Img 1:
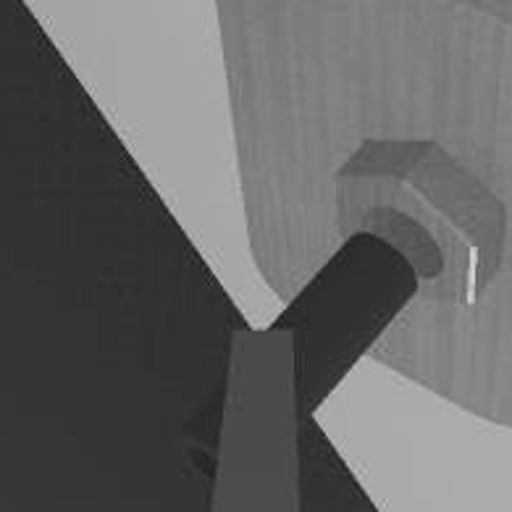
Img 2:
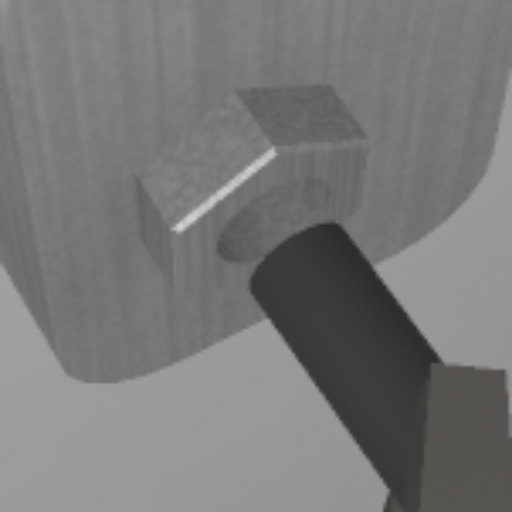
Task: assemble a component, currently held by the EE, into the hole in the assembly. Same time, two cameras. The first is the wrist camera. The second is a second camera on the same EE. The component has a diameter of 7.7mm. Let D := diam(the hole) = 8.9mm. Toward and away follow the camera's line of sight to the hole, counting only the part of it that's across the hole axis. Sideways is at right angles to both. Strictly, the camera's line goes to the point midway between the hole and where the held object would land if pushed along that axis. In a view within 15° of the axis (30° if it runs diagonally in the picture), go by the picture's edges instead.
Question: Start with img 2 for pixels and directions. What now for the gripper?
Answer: It's lined up and straight, so slide it straight in.
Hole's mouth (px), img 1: (402, 242)
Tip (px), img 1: (382, 264)
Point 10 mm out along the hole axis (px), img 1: (340, 318)
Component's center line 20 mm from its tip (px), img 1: (242, 424)
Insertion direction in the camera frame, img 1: [0.56, -0.65, 0.51]
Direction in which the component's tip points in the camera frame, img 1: [0.59, -0.64, 0.50]
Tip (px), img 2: (297, 260)
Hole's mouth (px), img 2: (274, 220)
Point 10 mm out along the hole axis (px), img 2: (348, 332)
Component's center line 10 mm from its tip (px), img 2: (377, 371)
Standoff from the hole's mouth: 3.4 mm
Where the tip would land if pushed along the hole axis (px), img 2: (273, 224)
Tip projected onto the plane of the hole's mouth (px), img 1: (402, 240)
